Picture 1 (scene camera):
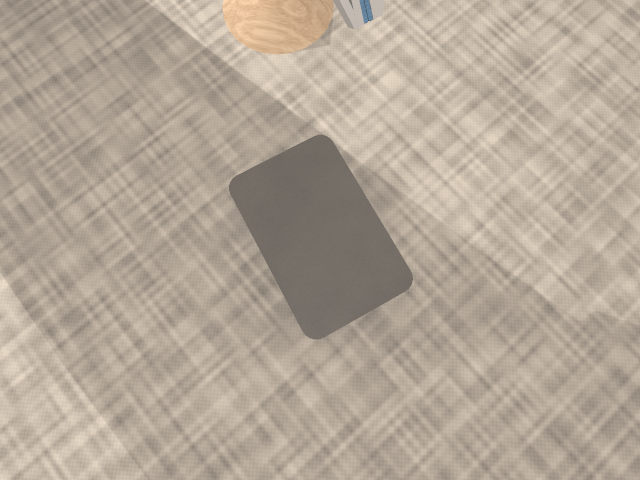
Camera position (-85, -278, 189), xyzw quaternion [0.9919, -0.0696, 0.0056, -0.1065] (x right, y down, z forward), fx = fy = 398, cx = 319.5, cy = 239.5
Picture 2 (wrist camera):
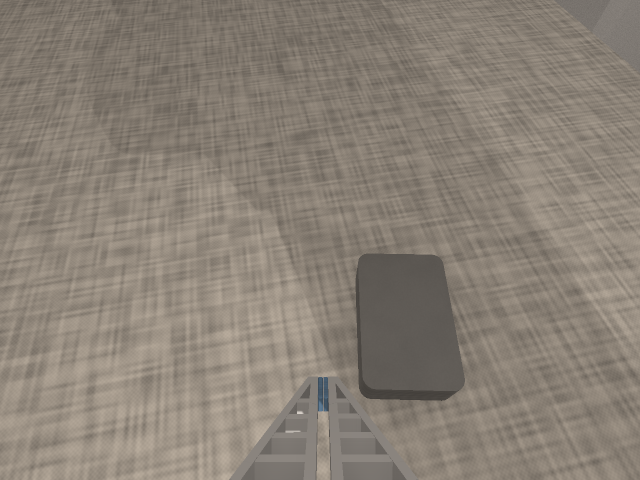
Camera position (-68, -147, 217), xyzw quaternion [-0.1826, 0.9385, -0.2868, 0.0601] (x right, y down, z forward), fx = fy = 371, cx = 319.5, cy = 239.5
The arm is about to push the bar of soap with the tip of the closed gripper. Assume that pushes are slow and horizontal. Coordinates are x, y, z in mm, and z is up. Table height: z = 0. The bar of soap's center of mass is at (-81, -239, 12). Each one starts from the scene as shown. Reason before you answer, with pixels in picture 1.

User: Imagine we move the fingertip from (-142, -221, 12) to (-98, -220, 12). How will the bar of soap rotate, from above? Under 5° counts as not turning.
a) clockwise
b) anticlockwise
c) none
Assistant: Center of mass: (318, 237)
Path: (180, 217) to (276, 201)
Looking along the push, its line passes 20 mm left of the center of mass.
Pushing on the left turns it clockwise.
Answer: a

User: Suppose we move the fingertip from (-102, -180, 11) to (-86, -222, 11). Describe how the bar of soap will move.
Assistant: Center of mass: (318, 237)
Path: (258, 126) to (302, 203)
Looking along the push, its line passes 1 mm left of the center of mass.
That leaves almost no lever to turn it.
Answer: It slides along with almost no turn.

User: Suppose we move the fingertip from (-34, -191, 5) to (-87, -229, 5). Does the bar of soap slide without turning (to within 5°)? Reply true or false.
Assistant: Center of mass: (318, 237)
Path: (398, 134) to (303, 222)
Looking along the push, its line passes 12 mm right of the center of mass.
Pushing on the right turns it counterclockwise.
Answer: false

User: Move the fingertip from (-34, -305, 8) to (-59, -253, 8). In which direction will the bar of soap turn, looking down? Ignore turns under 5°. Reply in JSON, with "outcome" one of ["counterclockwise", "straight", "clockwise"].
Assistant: Center of mass: (318, 237)
Path: (446, 372) to (368, 261)
Looking along the push, its line passes 13 mm right of the center of mass.
Pushing on the right turns it counterclockwise.
Answer: {"outcome": "counterclockwise"}
